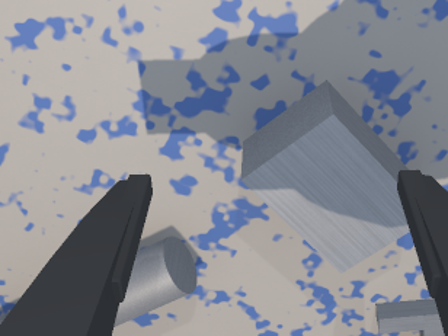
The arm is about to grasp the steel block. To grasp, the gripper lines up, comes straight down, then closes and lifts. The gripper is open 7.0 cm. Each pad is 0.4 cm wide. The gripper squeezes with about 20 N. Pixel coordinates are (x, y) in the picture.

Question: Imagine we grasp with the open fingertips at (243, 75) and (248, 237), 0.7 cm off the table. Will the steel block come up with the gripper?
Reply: No
